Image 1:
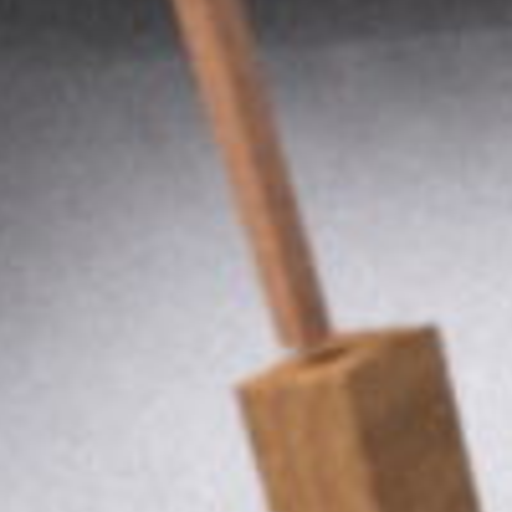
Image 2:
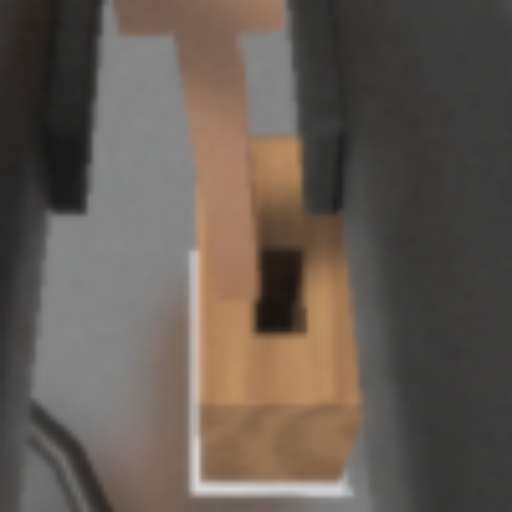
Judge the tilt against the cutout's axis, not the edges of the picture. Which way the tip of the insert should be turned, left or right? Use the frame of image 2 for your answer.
It should be turned to the left.

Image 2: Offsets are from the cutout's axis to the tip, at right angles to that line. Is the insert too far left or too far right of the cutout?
left

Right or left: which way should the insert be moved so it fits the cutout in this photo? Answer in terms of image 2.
right

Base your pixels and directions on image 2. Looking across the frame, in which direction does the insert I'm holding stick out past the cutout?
To the left.

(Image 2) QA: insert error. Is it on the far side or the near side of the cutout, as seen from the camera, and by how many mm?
Far side, 2.0 mm
